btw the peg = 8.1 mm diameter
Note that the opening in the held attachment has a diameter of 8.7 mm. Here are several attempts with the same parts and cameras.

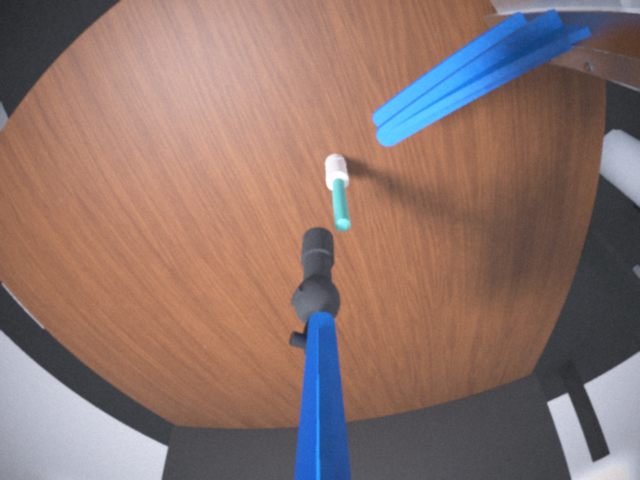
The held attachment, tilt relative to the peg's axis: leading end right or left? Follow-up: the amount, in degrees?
0°
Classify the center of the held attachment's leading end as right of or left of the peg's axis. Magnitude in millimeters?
Left, 12.9 mm
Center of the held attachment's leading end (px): (318, 239)
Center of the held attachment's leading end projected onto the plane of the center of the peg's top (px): (318, 231)

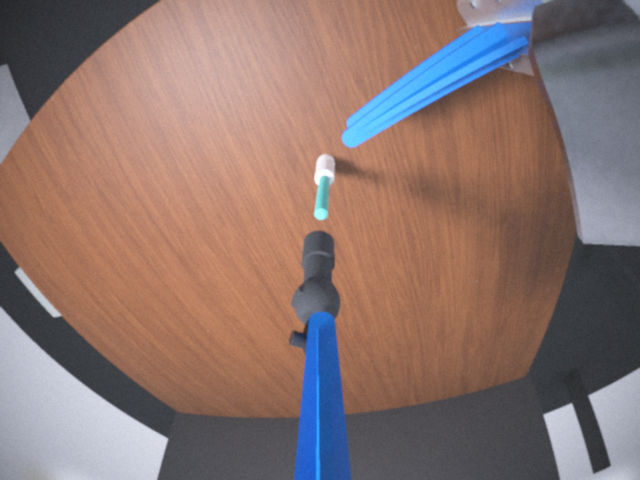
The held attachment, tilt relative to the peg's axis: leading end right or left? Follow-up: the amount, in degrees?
Left, 2°
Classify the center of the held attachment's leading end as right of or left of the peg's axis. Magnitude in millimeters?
Right, 0.2 mm
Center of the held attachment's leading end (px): (318, 242)
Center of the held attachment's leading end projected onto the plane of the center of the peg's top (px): (322, 209)

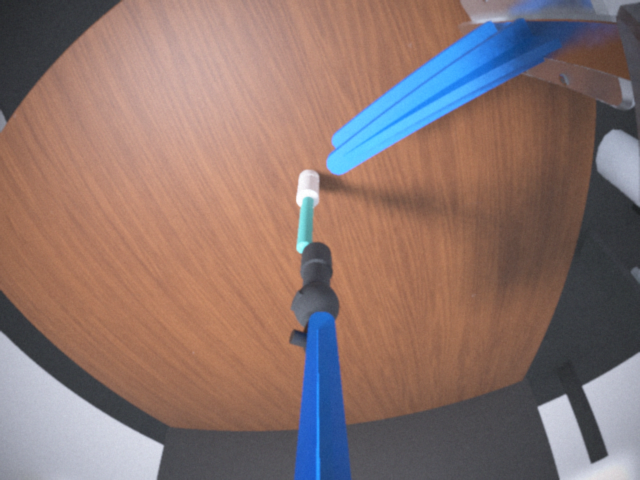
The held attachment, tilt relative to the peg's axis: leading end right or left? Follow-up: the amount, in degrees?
0°
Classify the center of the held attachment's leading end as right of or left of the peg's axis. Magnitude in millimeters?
Right, 6.5 mm
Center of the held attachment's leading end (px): (316, 254)
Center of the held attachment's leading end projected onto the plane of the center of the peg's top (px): (316, 252)

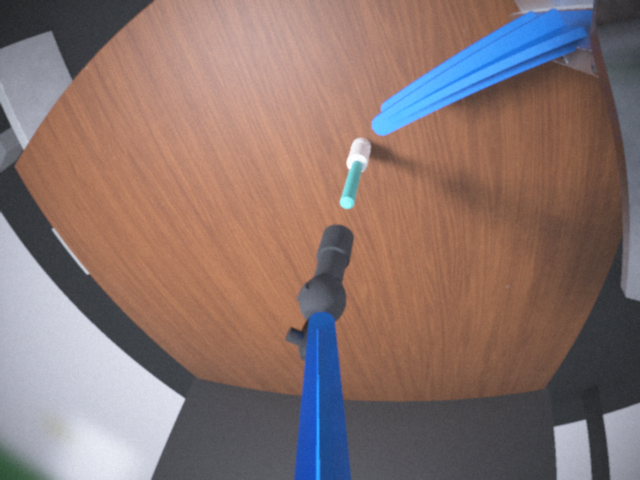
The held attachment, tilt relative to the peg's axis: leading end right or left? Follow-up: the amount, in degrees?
Left, 1°
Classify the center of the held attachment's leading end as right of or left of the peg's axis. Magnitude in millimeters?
0.0 mm
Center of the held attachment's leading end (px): (338, 236)
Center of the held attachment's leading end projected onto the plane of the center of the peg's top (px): (346, 204)

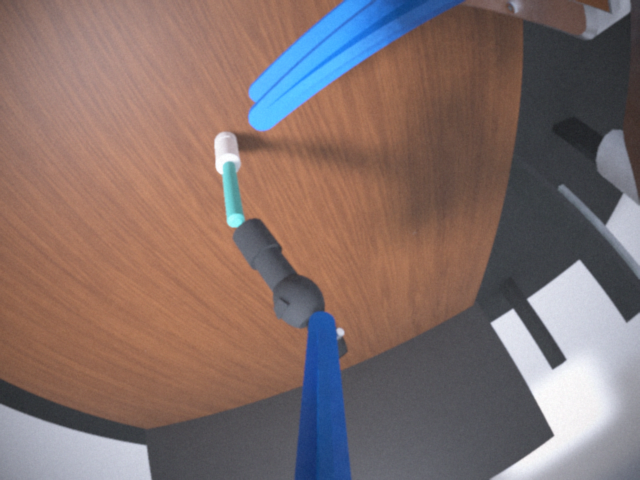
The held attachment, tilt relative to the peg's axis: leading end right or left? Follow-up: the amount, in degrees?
Left, 20°
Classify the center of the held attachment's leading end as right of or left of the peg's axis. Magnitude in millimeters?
Right, 4.4 mm
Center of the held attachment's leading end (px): (247, 230)
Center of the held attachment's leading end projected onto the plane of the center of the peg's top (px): (246, 222)

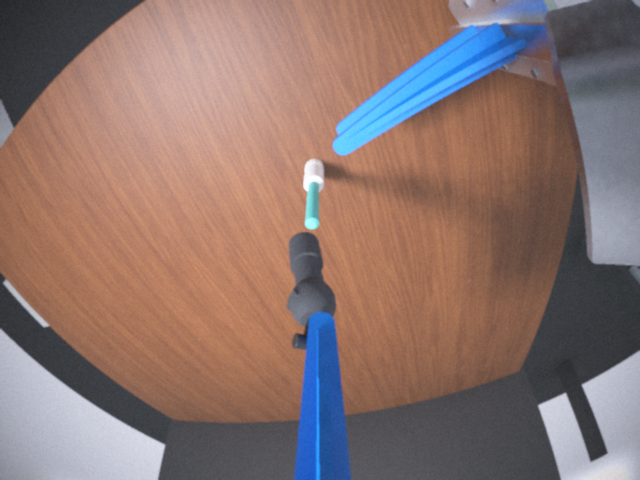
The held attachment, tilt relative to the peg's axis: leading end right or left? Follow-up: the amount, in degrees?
Left, 8°
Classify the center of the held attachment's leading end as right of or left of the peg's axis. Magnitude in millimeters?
Left, 3.9 mm
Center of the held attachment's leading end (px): (303, 244)
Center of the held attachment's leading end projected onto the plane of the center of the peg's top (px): (305, 216)

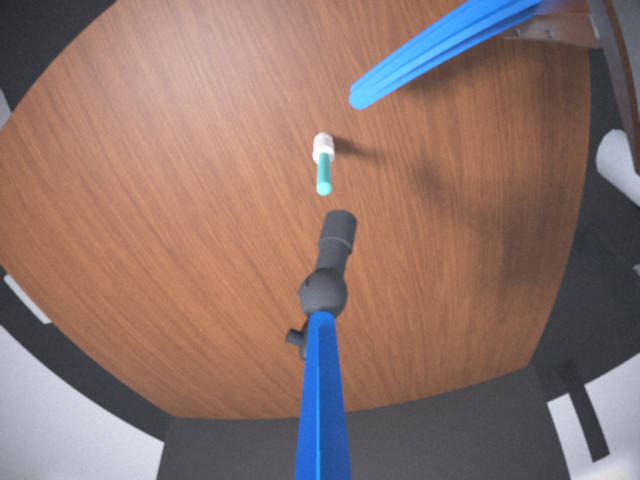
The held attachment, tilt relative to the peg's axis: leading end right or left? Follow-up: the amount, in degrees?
Right, 13°
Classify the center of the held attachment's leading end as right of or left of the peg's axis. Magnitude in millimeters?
Right, 7.9 mm
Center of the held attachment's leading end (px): (341, 220)
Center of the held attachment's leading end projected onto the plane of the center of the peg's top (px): (338, 191)

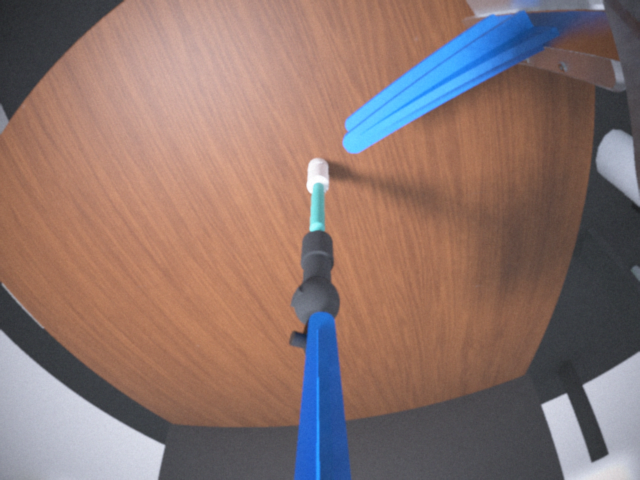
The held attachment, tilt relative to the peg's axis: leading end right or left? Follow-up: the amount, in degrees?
0°
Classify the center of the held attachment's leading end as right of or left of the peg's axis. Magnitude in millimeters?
0.0 mm
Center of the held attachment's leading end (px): (317, 242)
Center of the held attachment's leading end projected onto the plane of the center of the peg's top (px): (317, 230)
